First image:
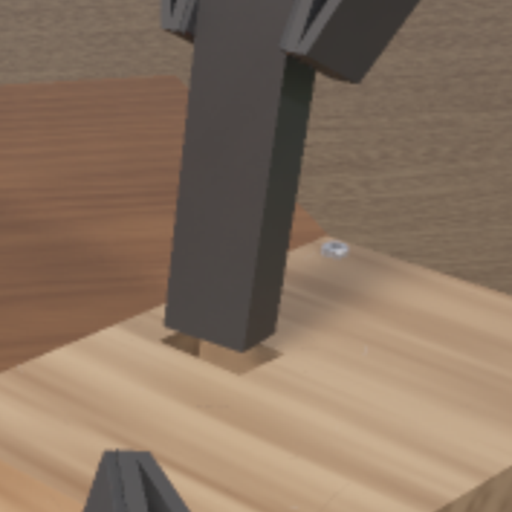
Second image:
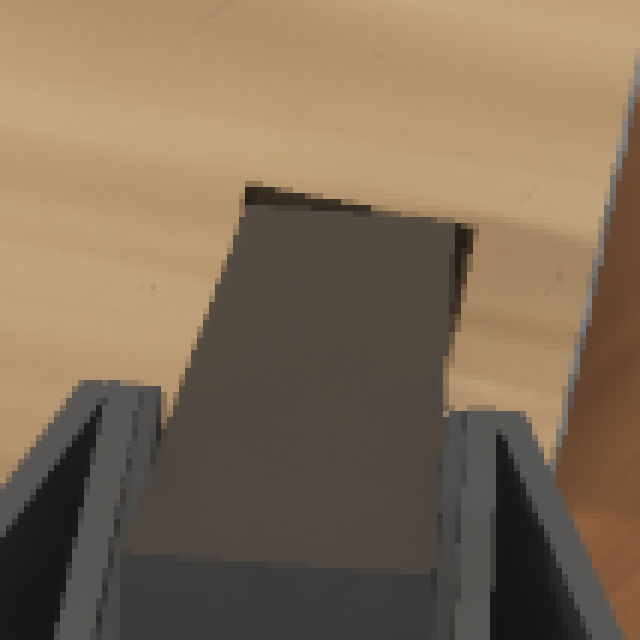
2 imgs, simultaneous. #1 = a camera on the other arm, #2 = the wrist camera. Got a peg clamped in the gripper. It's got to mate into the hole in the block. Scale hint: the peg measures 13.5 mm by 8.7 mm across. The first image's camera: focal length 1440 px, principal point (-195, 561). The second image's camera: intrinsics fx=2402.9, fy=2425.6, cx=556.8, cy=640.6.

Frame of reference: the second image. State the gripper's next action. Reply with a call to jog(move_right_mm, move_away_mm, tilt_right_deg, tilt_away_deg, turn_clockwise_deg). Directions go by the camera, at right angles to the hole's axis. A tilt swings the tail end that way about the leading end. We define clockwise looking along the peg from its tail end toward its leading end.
jog(0.1, 1.2, 0, 0, 7)
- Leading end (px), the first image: (218, 330)
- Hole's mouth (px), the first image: (220, 347)
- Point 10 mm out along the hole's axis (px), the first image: (229, 285)
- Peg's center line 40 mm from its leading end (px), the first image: (255, 53)
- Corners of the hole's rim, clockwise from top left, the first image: (157, 341), (203, 320), (285, 353), (239, 375)
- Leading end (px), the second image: (347, 278)
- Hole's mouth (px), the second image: (348, 281)
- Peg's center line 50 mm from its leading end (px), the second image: (288, 583)
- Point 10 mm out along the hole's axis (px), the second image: (339, 327)
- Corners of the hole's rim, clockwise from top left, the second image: (245, 182), (476, 227), (447, 377), (222, 335)
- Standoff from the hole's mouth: 3 mm
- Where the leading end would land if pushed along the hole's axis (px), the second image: (350, 264)
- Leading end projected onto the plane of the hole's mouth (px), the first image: (216, 349)
